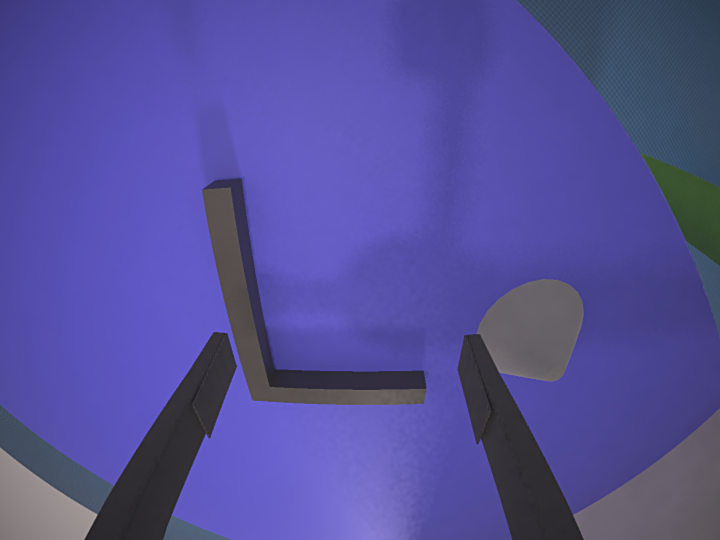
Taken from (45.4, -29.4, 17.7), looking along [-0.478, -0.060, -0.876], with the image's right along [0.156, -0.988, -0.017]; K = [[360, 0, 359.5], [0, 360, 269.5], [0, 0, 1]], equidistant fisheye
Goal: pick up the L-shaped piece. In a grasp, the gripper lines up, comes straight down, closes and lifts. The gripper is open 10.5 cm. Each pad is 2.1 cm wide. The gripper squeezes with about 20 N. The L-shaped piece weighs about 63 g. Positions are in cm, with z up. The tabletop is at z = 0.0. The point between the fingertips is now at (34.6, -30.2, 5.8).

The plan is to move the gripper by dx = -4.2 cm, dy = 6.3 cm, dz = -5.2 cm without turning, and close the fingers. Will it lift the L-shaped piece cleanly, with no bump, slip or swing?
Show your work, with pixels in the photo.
Open fingertips: (172, 328) and (323, 334)
Their height above the table: 0.7 cm
Way in: clear.
The fingers overlap it by 1.1 cm from their tips.
Width at the pads: 1.5 cm
Once gripped, the pads press on it head-on.
Weight: about 63 g
Center of mass: (289, 343), 2.5 cm horizontally from the middle of where it's gripped
The pads can hold that.
Answer: Yes.
